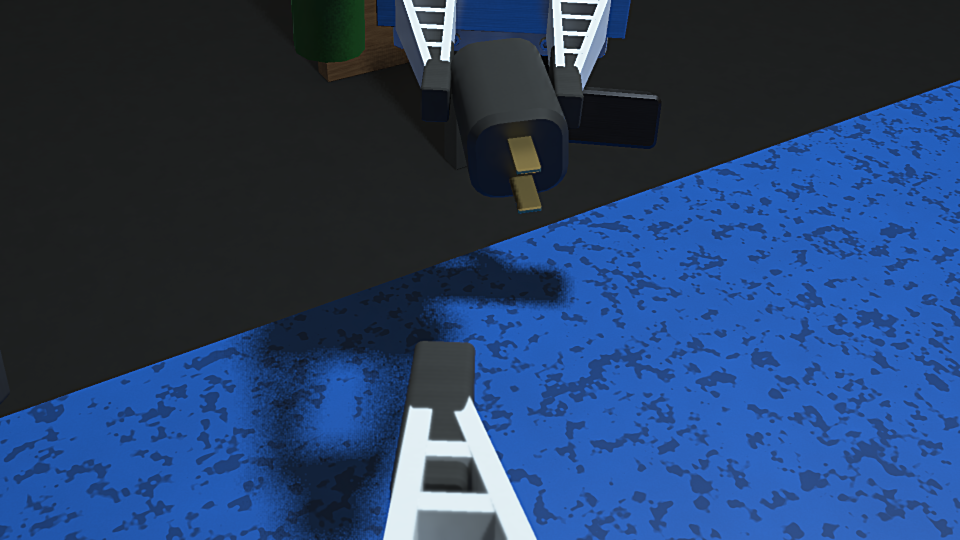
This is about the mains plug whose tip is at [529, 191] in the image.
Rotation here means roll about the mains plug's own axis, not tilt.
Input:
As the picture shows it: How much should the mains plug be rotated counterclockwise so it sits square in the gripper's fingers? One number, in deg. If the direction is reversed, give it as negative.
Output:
-6
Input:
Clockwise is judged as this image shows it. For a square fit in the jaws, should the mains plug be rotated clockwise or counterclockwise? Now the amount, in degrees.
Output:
clockwise, 6°
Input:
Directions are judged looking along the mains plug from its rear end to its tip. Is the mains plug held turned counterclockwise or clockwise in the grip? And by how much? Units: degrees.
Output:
clockwise, 6°
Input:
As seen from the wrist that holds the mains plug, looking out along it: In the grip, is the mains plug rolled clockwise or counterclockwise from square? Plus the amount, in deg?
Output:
clockwise, 6°
